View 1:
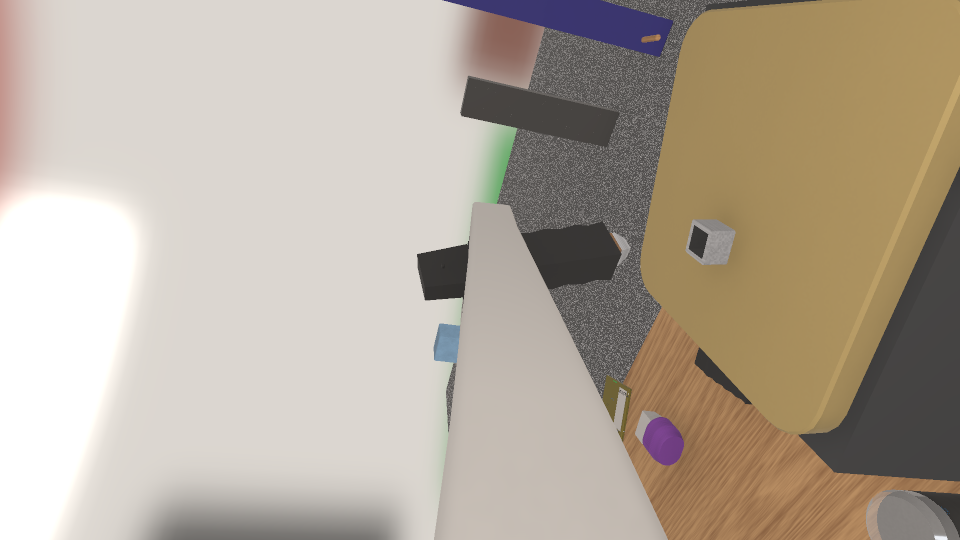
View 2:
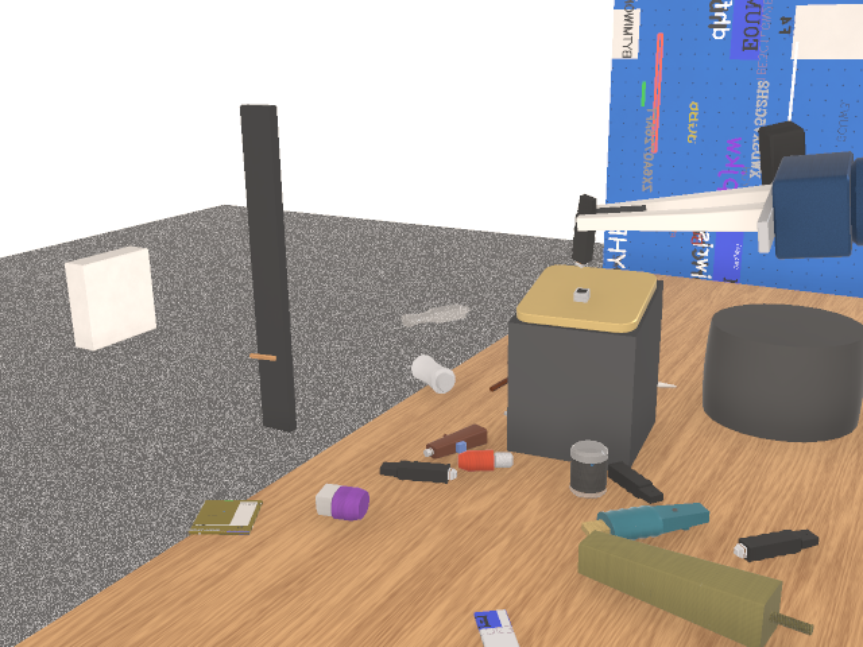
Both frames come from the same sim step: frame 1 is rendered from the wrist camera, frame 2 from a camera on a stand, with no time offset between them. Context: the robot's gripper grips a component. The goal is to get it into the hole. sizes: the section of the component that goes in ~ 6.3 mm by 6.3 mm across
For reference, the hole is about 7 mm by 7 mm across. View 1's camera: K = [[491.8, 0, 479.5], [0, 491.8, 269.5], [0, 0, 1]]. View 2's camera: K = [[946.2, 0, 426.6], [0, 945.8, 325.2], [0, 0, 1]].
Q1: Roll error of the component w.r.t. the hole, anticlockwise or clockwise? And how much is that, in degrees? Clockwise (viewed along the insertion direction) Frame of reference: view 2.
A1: 24° clockwise
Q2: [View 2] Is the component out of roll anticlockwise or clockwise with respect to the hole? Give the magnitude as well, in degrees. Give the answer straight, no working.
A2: 24° clockwise
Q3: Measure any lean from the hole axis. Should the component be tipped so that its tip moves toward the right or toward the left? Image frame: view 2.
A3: Its tip should move toward the right.
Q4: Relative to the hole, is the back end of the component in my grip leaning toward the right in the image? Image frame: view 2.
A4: Yes
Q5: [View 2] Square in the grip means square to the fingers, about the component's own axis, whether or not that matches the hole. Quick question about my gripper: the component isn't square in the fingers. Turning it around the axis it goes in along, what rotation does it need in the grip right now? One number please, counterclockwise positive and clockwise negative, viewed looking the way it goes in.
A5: 23°
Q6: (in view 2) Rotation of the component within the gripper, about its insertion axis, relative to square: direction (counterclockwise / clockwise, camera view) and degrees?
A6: clockwise, 23°
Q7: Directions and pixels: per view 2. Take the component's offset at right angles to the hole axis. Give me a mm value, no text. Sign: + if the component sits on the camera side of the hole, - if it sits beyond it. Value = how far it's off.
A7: 1.4
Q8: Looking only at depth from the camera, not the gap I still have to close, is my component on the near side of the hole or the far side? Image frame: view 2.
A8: It's on the near side.
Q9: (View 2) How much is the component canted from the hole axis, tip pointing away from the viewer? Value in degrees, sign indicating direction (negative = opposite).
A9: 6
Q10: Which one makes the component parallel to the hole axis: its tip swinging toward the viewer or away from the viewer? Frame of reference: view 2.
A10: toward
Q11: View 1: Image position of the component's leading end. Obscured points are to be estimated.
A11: [625, 247]
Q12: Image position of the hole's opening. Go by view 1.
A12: [698, 241]
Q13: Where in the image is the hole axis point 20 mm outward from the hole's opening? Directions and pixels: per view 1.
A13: [627, 242]
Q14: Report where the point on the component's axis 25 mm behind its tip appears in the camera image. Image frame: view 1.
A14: [537, 260]
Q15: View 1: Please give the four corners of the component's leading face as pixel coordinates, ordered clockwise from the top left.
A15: [624, 238], [630, 248], [626, 257], [621, 247]
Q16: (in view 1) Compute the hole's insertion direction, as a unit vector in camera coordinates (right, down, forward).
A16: [0.99, -0.02, 0.13]
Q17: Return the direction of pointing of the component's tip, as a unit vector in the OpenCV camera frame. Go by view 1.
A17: [0.97, -0.14, 0.21]
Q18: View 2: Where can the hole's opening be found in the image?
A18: [581, 291]
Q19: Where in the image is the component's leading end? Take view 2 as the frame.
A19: [581, 266]
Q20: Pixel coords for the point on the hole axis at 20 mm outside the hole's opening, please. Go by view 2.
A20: [581, 265]
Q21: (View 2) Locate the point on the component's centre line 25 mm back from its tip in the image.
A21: [584, 235]
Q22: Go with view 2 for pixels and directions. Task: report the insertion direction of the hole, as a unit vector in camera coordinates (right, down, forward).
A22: [0.09, 0.89, 0.45]
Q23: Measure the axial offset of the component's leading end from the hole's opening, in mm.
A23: 20.3
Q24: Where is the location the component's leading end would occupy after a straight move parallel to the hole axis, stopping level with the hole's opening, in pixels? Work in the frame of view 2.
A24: [581, 291]
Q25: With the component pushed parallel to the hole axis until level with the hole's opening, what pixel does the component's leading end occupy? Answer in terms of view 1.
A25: [697, 246]
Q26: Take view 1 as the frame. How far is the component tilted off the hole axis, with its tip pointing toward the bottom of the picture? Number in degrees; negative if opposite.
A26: -7
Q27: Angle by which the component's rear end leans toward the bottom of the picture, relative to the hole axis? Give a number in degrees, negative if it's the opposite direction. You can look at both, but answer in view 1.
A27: 7
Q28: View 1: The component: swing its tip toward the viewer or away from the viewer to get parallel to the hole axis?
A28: toward
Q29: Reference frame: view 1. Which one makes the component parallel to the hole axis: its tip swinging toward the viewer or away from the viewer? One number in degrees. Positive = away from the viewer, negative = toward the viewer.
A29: -5
